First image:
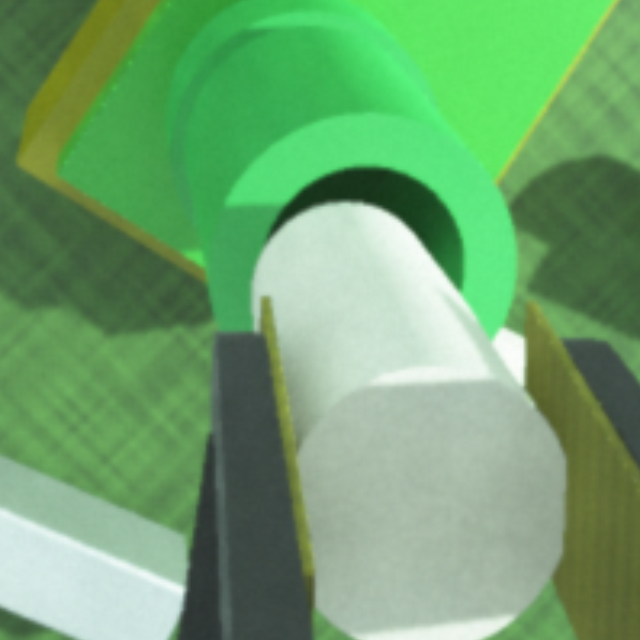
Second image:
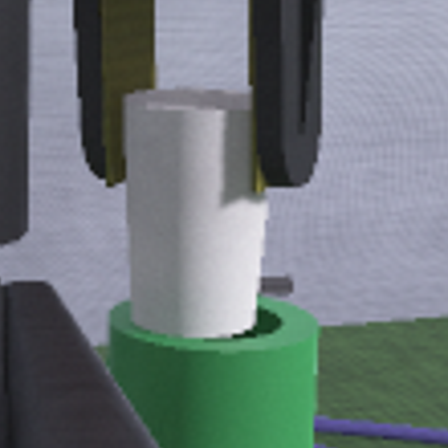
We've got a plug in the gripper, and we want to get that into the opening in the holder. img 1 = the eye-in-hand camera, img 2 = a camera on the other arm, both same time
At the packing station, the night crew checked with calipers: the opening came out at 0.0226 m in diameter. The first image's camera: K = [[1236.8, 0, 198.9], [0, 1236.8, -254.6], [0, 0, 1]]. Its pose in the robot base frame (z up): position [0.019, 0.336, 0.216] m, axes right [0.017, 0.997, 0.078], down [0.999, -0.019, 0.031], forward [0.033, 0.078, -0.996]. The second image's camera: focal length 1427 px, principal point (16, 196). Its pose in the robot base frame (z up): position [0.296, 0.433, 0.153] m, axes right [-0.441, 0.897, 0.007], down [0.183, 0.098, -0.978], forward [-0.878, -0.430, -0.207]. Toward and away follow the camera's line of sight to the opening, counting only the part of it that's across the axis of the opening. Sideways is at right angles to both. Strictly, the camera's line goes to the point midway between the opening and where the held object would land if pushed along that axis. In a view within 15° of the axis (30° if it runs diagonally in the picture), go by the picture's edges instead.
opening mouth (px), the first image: (363, 267)
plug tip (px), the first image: (341, 291)
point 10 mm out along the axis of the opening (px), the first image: (384, 312)
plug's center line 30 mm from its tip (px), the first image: (409, 464)
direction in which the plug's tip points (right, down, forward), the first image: [-0.08, -0.04, 1.00]
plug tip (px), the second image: (192, 318)
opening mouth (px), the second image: (212, 318)
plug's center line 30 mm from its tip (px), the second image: (197, 136)
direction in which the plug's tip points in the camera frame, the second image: [0.00, 0.98, 0.22]
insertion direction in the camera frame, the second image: [-0.01, 0.98, 0.21]
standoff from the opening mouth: 0.3 mm
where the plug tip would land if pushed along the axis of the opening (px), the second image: (192, 320)
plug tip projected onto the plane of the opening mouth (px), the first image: (341, 290)
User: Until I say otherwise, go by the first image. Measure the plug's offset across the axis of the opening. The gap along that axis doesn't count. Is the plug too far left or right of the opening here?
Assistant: left
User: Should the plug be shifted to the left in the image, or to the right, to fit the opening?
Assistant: It should be shifted to the right.
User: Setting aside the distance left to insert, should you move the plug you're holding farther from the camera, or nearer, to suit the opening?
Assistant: Nearer
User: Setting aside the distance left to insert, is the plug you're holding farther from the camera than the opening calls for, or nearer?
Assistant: Farther
